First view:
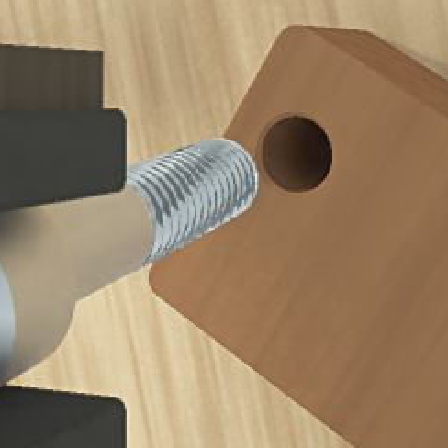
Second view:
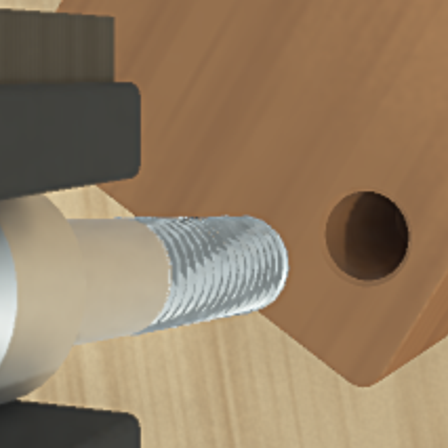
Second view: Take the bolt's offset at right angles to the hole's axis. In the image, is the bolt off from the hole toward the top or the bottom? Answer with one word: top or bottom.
top

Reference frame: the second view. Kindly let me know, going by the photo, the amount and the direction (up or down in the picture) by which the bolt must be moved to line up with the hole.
Down, 0.7 mm

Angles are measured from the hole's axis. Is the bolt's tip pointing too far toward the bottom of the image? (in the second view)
Yes

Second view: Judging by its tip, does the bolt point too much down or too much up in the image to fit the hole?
down

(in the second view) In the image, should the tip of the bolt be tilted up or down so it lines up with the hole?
up

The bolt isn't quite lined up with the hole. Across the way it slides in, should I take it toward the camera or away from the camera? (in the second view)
toward

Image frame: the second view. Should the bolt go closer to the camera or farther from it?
Closer

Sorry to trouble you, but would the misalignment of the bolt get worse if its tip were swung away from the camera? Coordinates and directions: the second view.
Yes

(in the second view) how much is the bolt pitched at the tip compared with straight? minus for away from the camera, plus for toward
-2°
